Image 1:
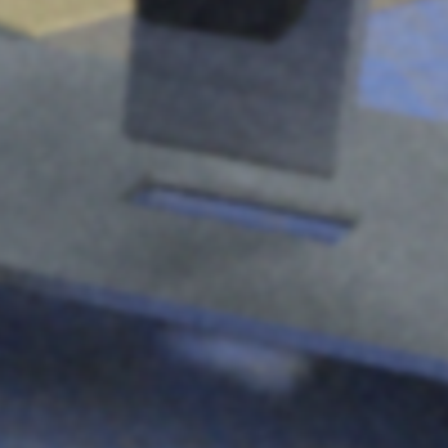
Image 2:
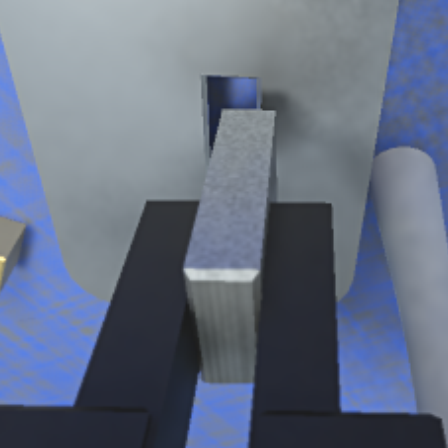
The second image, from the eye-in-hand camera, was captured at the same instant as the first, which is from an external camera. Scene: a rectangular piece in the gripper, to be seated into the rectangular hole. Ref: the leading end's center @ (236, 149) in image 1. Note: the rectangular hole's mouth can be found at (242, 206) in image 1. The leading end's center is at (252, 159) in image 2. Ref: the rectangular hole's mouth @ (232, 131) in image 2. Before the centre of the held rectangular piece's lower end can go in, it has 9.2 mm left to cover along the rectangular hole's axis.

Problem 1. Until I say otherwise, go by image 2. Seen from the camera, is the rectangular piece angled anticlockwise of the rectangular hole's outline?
Yes
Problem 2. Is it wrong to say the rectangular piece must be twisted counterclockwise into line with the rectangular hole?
Yes
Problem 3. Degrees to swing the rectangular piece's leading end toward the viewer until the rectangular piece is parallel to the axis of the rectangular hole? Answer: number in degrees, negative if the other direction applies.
1
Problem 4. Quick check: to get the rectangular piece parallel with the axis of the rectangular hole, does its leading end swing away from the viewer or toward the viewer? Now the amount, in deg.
Toward, 1°
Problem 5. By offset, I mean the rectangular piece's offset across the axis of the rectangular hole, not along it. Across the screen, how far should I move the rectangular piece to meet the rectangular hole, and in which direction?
5 mm to the left
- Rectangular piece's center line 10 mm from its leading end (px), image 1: (245, 70)
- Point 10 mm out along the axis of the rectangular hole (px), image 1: (249, 129)
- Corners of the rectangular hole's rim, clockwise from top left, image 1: (126, 199), (155, 173), (358, 213), (334, 242)
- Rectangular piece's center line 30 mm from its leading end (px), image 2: (234, 285)
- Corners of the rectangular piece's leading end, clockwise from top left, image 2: (228, 110), (270, 111), (273, 203), (235, 202)
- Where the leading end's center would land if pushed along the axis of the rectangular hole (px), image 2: (256, 131)
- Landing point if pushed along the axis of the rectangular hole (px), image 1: (230, 220)
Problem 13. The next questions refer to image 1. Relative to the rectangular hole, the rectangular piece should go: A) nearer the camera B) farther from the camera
B
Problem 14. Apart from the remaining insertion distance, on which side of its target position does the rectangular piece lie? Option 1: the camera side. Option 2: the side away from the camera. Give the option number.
1
